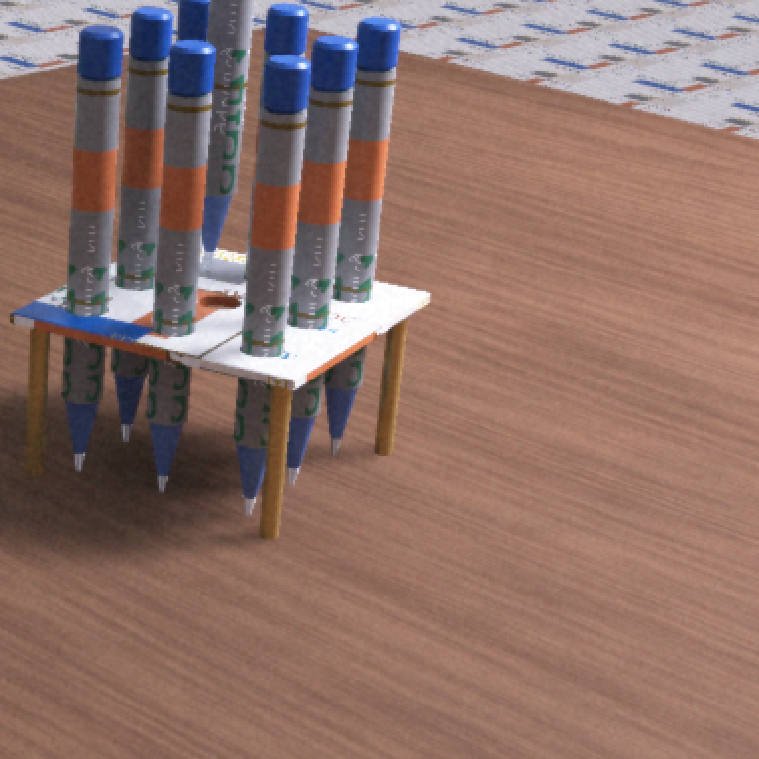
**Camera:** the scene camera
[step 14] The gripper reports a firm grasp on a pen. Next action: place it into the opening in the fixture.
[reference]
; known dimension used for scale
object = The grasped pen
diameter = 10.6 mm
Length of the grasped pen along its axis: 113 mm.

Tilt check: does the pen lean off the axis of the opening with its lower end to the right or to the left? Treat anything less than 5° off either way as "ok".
ok
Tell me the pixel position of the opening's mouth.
[220, 302]
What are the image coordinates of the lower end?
[207, 269]
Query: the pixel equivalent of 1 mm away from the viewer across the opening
1.3
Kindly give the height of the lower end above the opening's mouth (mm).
8.6 mm
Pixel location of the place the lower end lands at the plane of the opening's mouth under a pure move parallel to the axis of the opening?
[205, 301]
